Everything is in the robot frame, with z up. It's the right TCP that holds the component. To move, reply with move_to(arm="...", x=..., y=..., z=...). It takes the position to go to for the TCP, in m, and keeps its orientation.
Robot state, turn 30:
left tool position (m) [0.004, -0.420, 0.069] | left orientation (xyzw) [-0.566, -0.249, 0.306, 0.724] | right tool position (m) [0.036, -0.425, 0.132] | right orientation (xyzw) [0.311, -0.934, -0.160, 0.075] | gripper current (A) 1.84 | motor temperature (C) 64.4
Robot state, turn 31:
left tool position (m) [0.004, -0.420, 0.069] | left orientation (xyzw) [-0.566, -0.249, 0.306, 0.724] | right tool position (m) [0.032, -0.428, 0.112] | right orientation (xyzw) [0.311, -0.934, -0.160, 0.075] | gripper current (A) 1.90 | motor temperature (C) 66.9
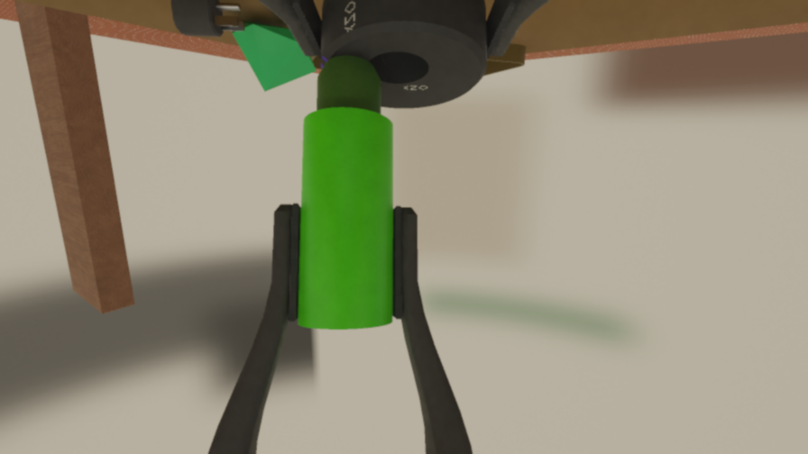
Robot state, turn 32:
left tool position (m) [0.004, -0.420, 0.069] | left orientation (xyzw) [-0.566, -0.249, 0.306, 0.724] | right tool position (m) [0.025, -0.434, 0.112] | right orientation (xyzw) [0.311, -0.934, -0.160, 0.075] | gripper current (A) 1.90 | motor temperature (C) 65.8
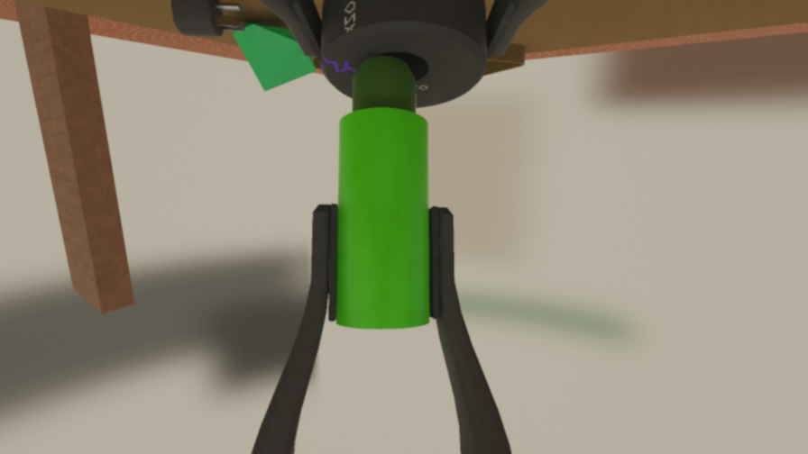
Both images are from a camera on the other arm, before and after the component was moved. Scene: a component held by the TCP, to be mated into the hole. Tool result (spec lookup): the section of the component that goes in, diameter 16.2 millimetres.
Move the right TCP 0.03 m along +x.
move_to(arm="right", x=0.055, y=-0.434, z=0.112)
